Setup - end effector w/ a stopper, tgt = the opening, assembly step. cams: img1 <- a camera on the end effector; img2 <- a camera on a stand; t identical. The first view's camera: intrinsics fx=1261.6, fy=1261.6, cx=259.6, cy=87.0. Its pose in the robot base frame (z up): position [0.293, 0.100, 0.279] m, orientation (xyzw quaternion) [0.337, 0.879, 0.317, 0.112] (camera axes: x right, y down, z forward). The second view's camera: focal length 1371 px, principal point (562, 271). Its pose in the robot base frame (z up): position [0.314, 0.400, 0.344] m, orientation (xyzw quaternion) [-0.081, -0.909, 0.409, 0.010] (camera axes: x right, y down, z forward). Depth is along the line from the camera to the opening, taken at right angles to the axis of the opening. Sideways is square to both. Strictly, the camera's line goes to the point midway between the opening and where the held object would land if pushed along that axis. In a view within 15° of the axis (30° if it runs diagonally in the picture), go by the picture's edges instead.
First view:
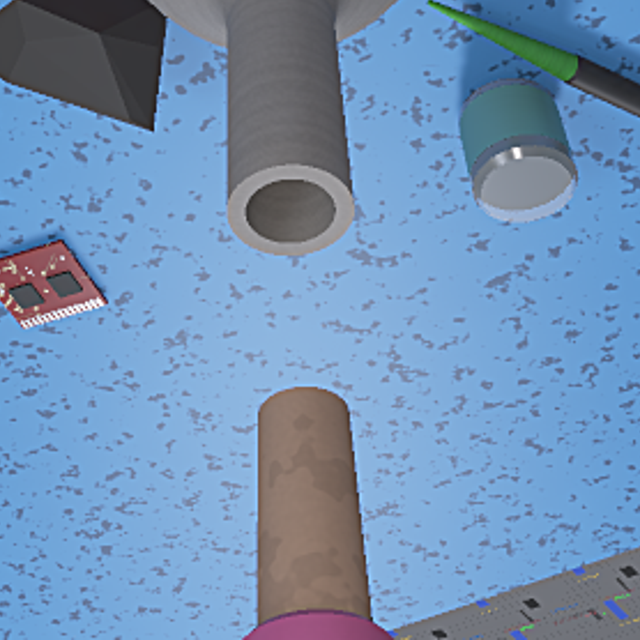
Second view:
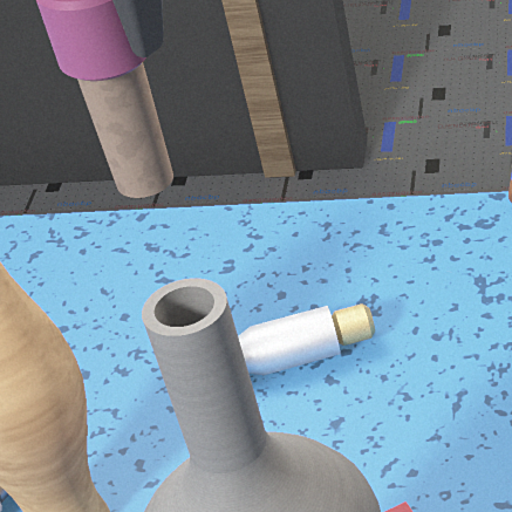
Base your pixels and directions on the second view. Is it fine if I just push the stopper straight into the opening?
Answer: Yes. It's lined up and straight, so guide it straight in.
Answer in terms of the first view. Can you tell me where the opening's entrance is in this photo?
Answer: (290, 211)
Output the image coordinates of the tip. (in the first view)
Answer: (303, 415)
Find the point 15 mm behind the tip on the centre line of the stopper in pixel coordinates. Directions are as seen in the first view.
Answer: (310, 538)
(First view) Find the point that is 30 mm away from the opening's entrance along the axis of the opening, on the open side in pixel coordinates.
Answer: (300, 402)
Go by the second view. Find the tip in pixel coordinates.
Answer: (145, 180)
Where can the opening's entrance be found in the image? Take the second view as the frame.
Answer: (184, 306)
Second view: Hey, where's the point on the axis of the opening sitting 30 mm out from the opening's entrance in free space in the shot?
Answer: (146, 187)
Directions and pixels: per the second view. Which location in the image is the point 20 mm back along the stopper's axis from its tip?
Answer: (116, 89)
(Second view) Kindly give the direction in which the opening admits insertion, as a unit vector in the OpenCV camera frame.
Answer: [0.05, 0.75, 0.66]
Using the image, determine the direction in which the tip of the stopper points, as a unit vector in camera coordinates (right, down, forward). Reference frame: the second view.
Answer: [0.05, 0.75, 0.66]
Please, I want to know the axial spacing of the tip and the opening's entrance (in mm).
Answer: 31.7
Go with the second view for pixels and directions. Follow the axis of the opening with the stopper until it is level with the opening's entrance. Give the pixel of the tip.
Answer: (185, 306)
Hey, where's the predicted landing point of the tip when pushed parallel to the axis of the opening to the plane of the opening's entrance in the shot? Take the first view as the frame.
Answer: (292, 211)
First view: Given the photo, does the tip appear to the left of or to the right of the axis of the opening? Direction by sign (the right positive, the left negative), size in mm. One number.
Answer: 0.3
